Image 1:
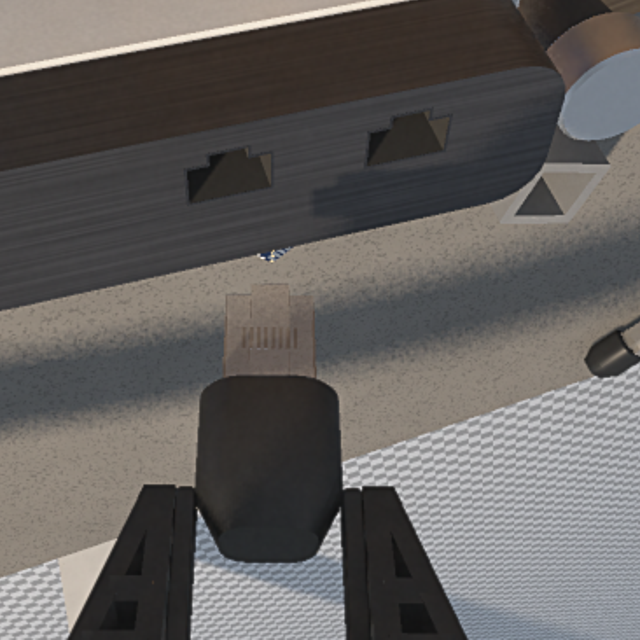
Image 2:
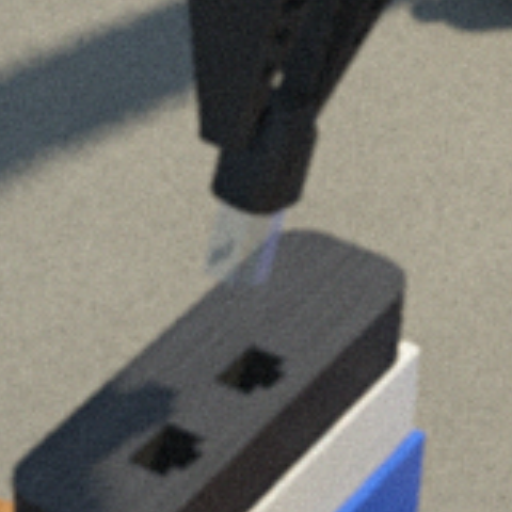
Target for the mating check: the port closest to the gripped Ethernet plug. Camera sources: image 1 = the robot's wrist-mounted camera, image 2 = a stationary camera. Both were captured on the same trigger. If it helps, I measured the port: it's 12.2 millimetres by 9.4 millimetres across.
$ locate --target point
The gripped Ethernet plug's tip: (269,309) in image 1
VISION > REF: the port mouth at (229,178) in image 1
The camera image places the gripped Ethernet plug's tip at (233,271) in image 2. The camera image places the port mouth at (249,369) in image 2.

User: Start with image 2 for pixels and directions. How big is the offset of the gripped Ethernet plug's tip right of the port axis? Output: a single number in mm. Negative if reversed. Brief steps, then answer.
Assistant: Tip at (233,271), port at (249,369)
Gap along the axis ≈ 20.7 mm
Pushed straight in, it lands at (231,363)
Its miss has a component of 18.4 px left
Scale that way ≈ 5.47 px/mm
Offset = 18.4 / 5.47 = 3.4 mm
So: -3.4
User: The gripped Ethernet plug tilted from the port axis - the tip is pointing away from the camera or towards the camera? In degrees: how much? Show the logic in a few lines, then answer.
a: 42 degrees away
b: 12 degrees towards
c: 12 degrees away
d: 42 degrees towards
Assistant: If it were straight, the gripped Ethernet plug would be seen about 53° from end-on
It's seen about 65° from end-on
Its rear end leans 65 - 53 = 12° away from the camera, so its tip points towards the camera
So: b
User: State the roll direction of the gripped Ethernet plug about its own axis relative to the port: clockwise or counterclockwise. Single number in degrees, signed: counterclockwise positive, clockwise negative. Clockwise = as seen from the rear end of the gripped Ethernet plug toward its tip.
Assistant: -1
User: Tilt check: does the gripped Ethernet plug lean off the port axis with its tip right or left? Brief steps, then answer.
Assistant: Tip at (233,271)
30 mm back along its center line: (275,117)
If it were straight, that would be at (237,128)
The difference has a component of 37.9 px right
At about 5.88 px/mm, that's 37.9 / 5.88 = 6.4 mm
Its rear end leans asin(6.4 / 30) = 12° that way, so its tip points left
So: Left
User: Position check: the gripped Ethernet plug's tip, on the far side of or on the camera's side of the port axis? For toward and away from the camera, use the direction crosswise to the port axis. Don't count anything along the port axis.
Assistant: Far side
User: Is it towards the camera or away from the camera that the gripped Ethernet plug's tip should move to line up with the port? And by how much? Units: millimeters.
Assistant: Towards, 1.9 mm
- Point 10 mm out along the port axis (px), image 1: (247,231)
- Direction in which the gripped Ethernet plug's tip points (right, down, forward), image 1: [0.01, -0.72, 0.69]
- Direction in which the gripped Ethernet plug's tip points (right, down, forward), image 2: [-0.22, 0.83, 0.51]
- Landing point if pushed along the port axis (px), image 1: (231,195)
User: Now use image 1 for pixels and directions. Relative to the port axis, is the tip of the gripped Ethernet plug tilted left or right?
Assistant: Right
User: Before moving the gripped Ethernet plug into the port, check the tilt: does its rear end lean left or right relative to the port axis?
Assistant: Left
